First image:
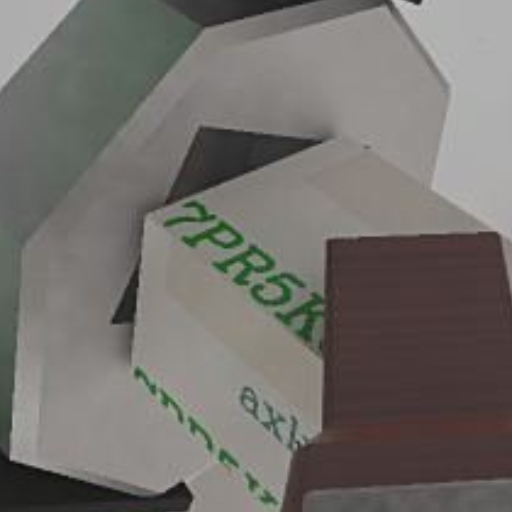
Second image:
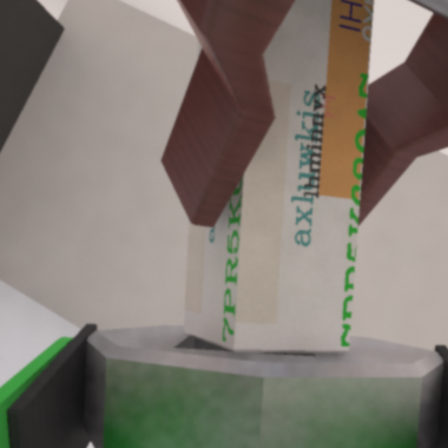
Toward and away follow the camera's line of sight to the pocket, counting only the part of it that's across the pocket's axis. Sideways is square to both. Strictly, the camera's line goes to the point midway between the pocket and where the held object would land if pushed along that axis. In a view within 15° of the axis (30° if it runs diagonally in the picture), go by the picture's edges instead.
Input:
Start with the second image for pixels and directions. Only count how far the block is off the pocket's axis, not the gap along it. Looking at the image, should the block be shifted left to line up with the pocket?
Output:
Yes

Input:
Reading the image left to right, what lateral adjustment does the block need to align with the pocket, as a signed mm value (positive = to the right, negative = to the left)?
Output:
-2 mm

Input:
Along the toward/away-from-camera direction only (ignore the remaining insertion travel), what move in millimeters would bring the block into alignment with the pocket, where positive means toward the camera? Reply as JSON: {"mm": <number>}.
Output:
{"mm": -1}
